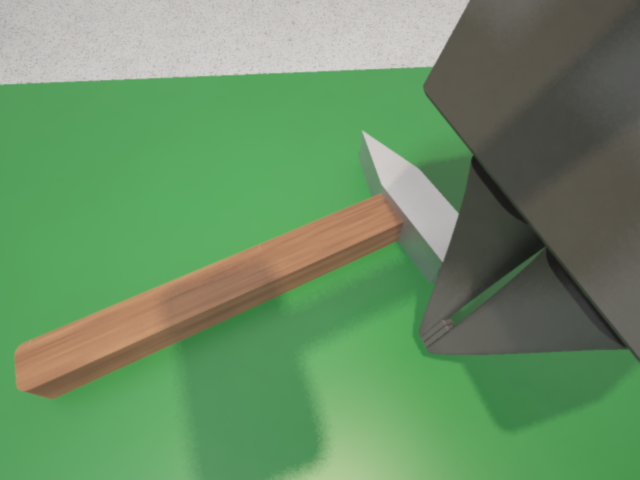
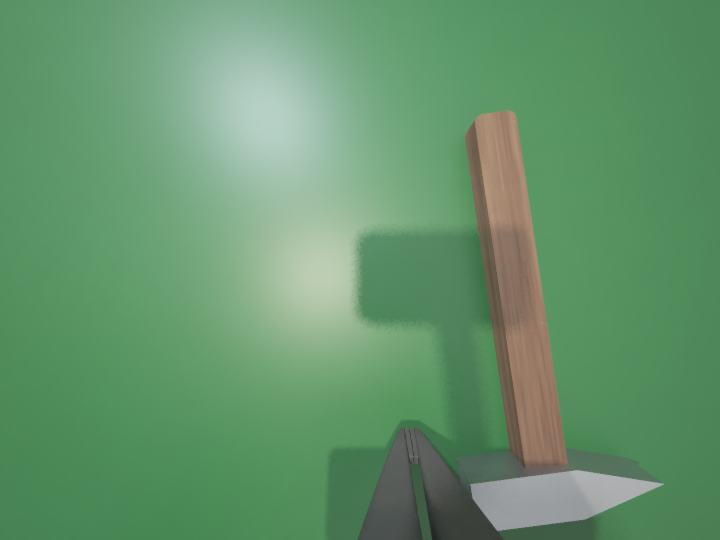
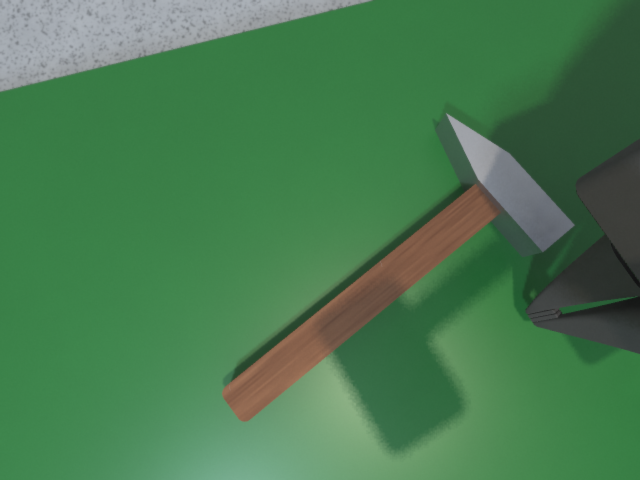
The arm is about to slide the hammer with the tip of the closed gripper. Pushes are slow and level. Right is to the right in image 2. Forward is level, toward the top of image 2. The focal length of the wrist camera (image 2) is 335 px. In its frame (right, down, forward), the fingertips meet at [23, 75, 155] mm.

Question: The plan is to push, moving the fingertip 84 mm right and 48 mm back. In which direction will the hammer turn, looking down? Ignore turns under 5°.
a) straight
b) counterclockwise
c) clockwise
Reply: b

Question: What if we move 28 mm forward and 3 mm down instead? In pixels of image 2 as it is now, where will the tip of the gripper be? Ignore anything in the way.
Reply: [407, 369]

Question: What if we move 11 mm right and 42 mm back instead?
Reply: [432, 522]
